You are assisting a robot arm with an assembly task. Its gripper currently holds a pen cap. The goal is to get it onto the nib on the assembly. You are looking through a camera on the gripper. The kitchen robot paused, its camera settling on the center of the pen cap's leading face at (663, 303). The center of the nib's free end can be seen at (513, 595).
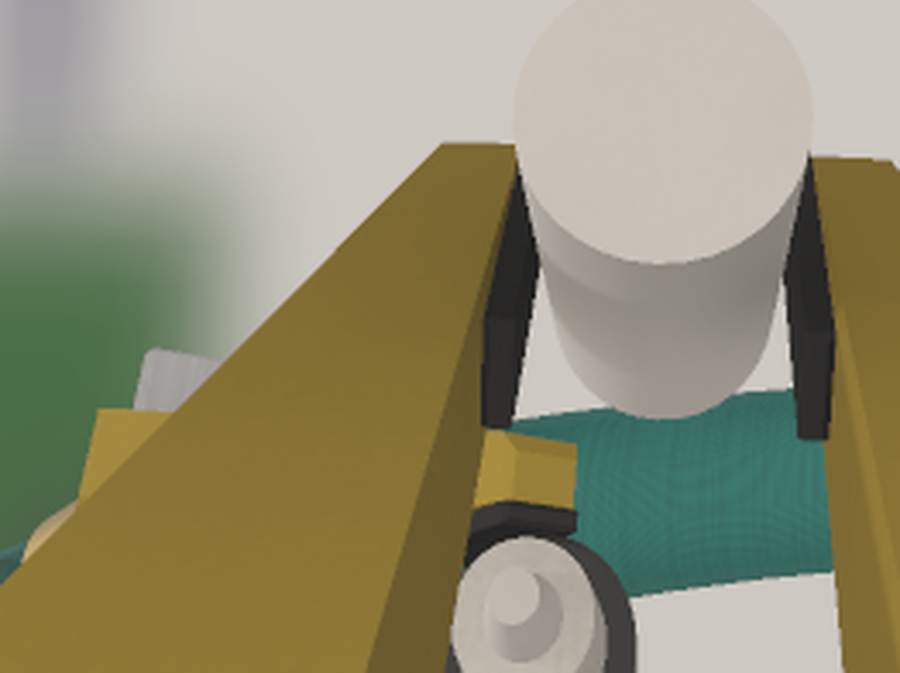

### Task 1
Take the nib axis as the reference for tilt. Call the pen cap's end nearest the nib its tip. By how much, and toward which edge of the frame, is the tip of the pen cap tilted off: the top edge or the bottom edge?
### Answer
2° toward the top edge
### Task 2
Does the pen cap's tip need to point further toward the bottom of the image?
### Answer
Yes
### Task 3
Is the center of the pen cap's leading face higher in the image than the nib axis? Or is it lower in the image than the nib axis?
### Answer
Higher
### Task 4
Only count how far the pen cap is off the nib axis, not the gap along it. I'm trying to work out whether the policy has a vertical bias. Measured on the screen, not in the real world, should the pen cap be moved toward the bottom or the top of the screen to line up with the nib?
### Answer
Bottom
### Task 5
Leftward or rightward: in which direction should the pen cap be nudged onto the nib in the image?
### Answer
Leftward
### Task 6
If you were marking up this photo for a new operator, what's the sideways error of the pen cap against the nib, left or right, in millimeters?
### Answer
Right, 10.8 mm
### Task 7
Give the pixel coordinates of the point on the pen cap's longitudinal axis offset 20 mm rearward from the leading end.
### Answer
(663, 229)
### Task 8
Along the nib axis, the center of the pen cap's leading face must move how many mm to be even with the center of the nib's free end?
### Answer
Unclear when looking along the axis: about 0 to 13 mm. A look from the side would settle it.
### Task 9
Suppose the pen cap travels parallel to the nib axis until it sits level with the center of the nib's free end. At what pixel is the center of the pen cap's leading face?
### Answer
(663, 305)
